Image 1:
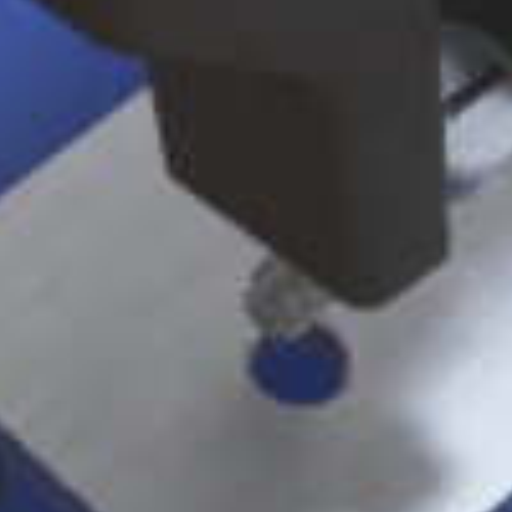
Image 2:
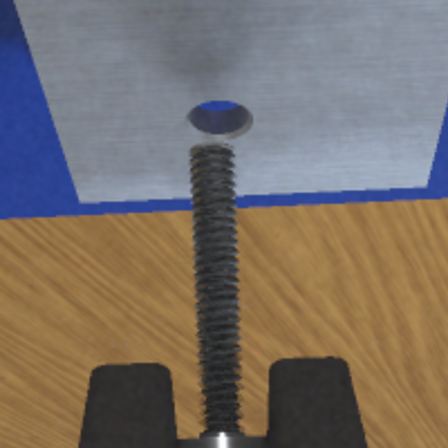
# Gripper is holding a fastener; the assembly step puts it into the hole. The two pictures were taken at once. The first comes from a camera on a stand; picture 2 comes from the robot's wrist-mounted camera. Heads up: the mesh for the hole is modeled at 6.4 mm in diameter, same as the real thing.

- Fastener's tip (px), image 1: [277, 303]
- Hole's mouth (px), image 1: [301, 358]
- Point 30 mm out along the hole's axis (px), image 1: [359, 79]
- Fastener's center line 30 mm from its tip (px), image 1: [437, 126]
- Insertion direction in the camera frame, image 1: [-0.02, 0.50, 0.87]
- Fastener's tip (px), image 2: [211, 148]
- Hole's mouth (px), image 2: [219, 121]
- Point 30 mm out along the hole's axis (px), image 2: [229, 379]
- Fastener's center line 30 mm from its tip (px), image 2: [222, 434]
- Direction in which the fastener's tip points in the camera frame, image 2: [-0.04, -1.00, 0.09]
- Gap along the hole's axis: 5 mm
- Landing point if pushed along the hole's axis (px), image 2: [210, 110]
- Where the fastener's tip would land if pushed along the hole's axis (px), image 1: [269, 345]
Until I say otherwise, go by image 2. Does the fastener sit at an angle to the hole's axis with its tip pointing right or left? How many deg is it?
0°
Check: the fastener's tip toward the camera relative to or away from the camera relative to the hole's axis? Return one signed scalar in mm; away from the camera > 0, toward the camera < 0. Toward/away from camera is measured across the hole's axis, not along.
-2
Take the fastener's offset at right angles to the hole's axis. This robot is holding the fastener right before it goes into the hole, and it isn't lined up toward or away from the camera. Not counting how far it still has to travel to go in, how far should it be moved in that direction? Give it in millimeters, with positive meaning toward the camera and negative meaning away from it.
-2 mm
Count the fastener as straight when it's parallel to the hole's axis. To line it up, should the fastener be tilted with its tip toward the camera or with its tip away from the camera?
Tilt it 17° with its tip away from the camera.
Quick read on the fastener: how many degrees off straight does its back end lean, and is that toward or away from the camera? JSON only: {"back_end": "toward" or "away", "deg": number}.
{"back_end": "away", "deg": 17}
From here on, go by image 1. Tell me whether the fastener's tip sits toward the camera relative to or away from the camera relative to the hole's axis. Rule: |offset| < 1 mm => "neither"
neither
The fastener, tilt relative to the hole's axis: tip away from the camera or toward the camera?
Away
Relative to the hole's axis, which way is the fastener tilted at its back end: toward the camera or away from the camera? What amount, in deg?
Toward, 11°
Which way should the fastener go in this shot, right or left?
It should go right.
